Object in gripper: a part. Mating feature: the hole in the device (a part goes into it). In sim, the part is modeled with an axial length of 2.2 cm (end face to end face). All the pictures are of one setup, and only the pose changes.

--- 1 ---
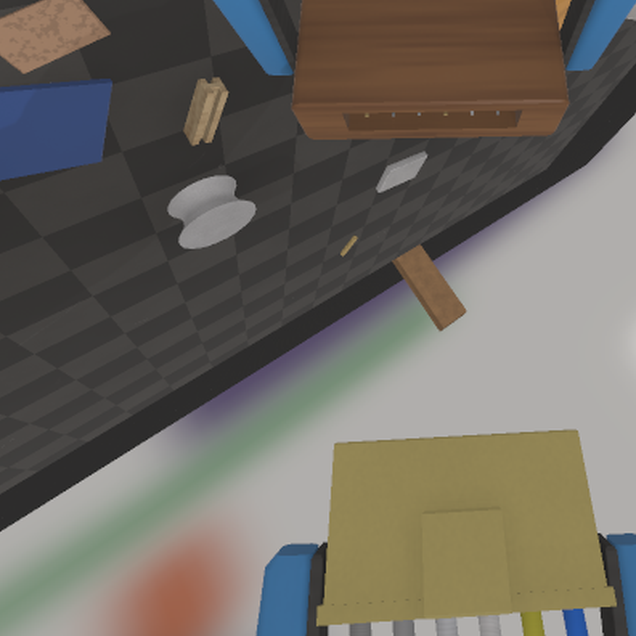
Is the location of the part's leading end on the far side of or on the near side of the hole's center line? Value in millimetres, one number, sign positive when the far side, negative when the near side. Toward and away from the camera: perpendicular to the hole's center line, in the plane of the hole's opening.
-8.1

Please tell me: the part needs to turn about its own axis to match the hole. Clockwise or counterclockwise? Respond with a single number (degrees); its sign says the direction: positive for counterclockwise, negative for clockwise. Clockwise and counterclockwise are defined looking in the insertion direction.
0

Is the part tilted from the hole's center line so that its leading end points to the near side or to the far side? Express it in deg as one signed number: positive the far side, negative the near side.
14

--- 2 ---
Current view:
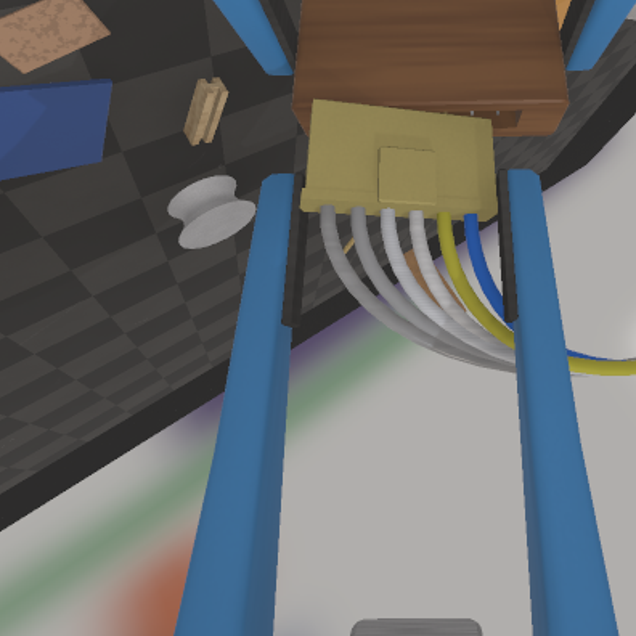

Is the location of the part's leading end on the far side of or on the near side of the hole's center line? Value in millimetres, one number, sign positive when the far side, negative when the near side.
-2.7

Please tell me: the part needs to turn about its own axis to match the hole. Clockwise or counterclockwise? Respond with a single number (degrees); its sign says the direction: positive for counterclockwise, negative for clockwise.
16

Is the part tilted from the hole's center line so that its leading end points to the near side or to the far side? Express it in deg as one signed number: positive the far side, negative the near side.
0

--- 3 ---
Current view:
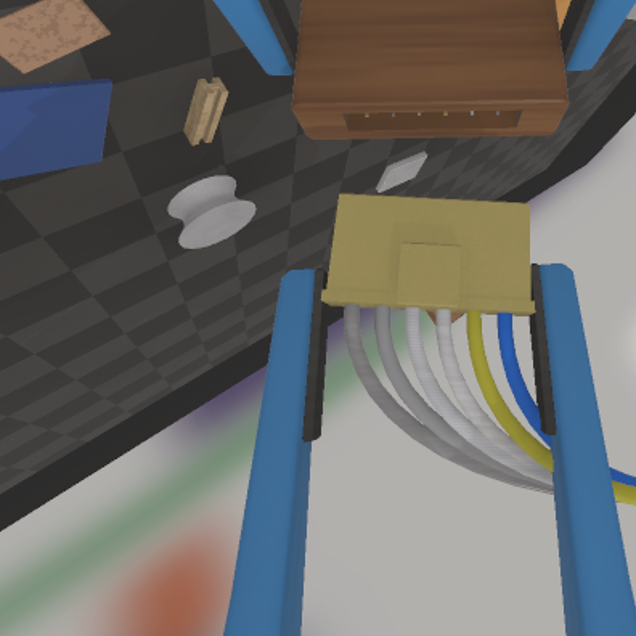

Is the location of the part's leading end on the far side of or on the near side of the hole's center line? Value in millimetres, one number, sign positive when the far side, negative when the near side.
-0.3

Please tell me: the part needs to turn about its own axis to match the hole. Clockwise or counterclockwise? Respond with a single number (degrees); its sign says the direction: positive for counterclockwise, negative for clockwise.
0

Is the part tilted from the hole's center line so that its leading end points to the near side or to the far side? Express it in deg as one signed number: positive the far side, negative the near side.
0

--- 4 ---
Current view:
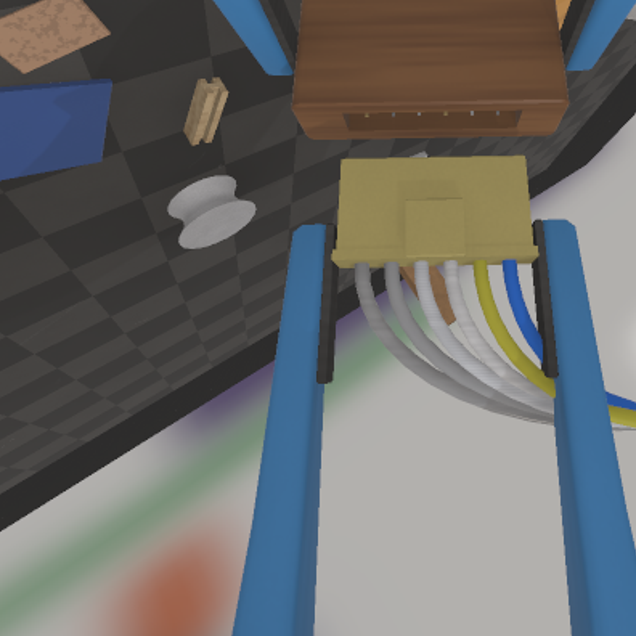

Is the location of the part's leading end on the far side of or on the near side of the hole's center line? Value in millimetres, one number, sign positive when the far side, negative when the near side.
0.0

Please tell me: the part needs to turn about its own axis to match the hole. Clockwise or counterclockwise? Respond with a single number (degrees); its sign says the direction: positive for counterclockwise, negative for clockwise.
0

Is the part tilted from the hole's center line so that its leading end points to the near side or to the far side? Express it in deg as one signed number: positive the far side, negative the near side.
0

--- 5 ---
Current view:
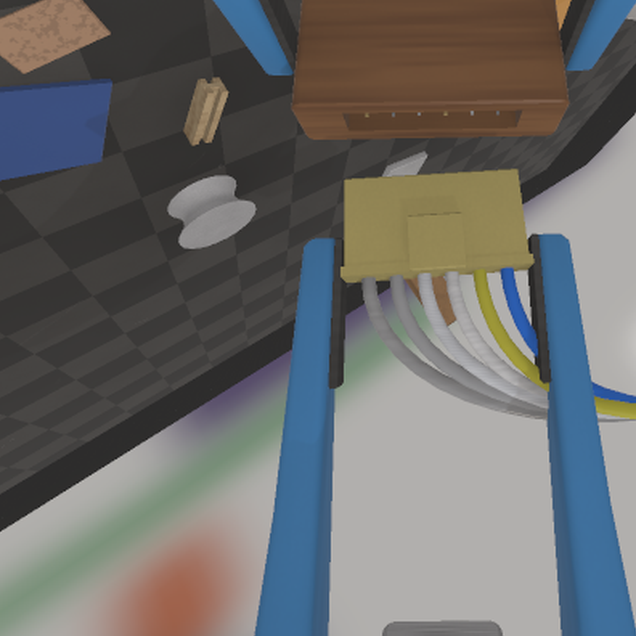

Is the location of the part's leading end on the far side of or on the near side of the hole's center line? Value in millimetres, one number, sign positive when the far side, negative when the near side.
7.5

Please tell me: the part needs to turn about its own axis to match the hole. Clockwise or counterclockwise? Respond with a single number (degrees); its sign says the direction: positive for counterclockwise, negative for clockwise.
1

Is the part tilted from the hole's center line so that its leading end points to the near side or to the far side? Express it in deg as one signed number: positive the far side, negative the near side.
0

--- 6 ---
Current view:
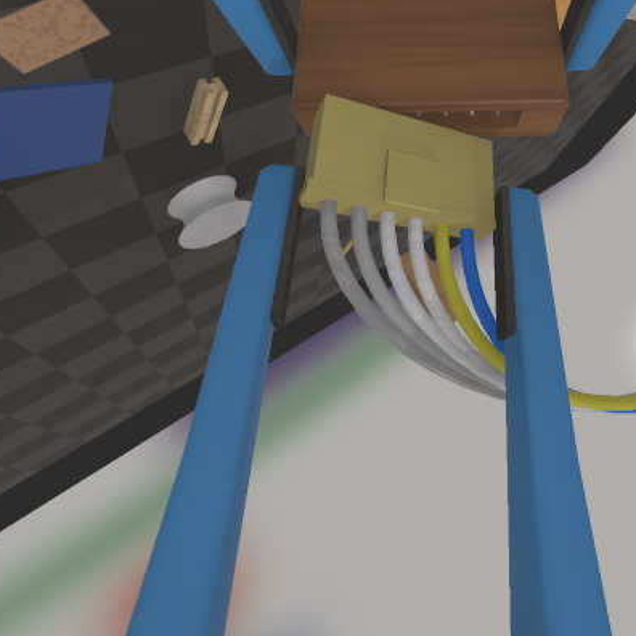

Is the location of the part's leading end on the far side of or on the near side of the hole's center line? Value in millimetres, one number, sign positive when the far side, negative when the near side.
-1.6

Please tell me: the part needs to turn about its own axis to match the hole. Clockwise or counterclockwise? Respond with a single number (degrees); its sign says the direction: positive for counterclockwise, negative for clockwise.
26

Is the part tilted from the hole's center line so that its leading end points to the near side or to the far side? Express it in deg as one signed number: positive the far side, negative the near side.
7

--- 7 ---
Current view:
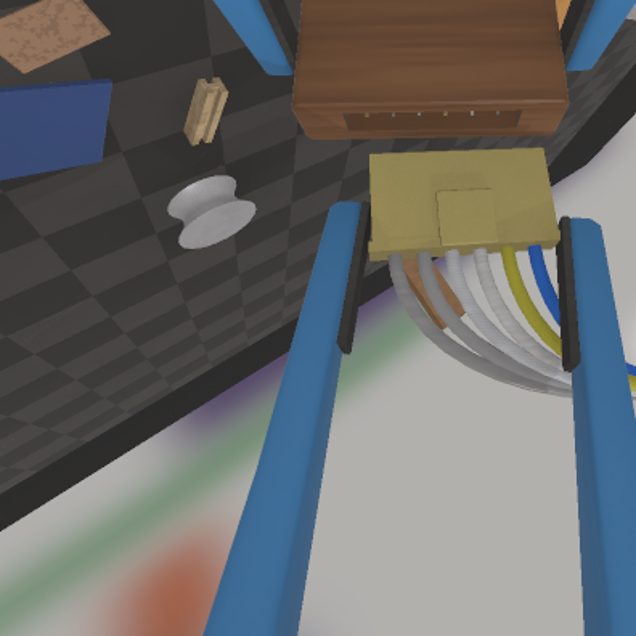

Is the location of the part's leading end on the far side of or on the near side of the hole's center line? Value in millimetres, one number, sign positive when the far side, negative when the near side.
3.7

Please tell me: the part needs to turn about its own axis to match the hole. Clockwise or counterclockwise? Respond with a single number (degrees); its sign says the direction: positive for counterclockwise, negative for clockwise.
6

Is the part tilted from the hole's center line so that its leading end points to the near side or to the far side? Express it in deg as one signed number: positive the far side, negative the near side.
1

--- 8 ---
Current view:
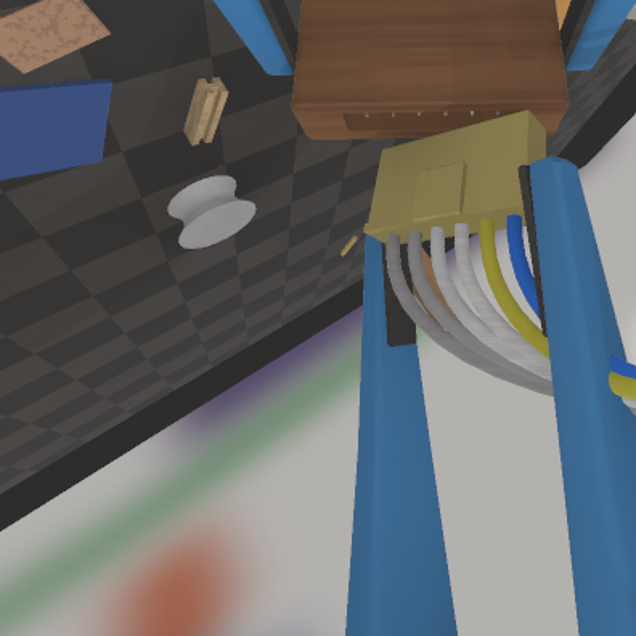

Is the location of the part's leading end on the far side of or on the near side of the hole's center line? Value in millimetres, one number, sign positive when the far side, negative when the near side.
2.3

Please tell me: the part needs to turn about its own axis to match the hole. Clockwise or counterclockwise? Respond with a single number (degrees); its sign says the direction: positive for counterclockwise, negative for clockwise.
-35

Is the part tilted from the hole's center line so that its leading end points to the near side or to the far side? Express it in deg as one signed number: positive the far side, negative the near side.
8
